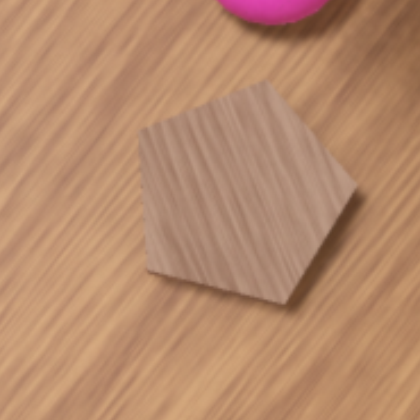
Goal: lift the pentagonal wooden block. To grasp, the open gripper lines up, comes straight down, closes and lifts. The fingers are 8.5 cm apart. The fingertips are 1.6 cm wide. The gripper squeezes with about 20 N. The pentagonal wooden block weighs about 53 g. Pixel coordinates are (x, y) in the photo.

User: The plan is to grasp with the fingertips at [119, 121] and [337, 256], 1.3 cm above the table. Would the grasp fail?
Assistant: No
